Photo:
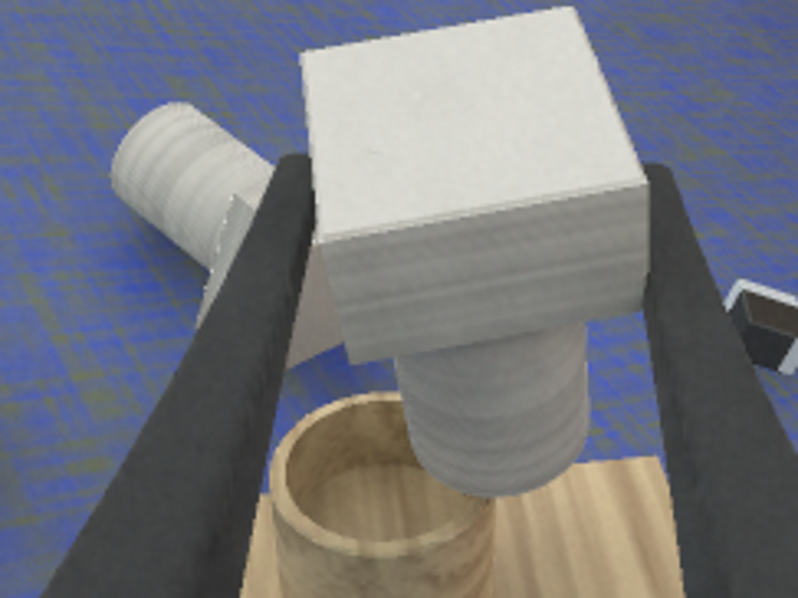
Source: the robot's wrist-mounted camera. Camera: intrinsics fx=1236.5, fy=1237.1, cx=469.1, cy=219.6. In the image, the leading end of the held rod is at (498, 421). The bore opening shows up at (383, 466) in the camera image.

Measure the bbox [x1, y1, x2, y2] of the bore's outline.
[285, 400, 481, 541]
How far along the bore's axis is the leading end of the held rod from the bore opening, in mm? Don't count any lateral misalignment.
3.1 mm
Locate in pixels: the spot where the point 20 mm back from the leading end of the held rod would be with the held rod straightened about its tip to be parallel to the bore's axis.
(504, 292)
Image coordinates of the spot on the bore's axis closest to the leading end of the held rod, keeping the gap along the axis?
(383, 447)
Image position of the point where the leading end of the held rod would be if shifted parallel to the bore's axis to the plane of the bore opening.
(497, 439)
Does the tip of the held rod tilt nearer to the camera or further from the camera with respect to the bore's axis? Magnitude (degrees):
9° further
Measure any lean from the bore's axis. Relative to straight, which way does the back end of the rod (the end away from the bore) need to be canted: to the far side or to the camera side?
Far side
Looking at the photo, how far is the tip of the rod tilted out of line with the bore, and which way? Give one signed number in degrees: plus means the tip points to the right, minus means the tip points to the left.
7°
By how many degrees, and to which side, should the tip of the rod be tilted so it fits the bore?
7° to the left
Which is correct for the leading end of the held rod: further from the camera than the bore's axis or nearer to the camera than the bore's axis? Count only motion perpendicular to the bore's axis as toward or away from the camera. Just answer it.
Further
